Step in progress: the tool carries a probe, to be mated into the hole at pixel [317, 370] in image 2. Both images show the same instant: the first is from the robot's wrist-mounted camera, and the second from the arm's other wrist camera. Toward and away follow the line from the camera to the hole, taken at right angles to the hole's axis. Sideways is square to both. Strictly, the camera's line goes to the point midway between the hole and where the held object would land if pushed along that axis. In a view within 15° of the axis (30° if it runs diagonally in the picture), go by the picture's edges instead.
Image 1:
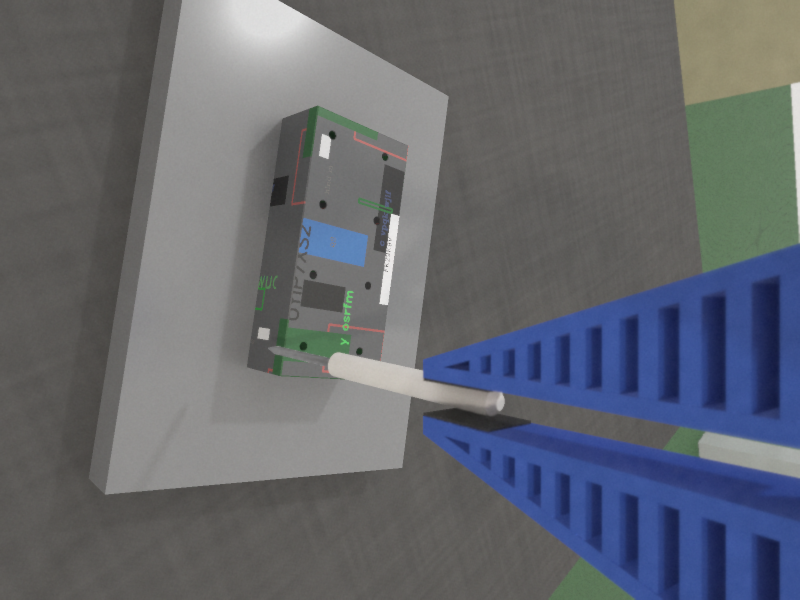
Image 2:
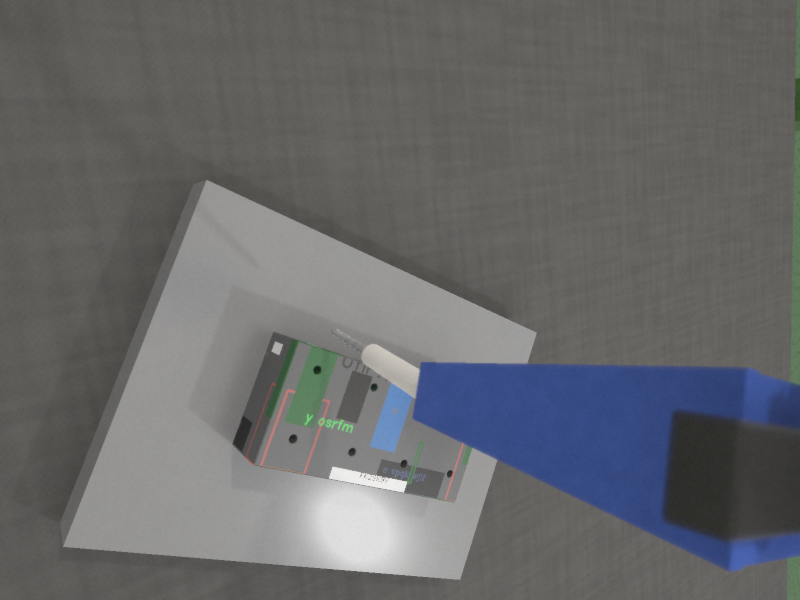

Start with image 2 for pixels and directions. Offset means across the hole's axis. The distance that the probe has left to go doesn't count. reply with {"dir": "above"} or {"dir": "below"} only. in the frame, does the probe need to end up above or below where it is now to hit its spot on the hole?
{"dir": "below"}
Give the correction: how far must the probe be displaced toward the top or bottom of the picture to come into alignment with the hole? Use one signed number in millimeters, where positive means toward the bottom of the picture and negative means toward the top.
+15 mm
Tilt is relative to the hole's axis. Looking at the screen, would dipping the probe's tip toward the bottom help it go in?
Yes
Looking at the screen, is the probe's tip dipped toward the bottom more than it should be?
No
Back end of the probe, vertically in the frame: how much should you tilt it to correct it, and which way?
7°, up
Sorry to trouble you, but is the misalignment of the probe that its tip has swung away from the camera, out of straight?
Yes
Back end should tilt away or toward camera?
away
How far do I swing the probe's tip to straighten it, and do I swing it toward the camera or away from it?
2°, toward the camera
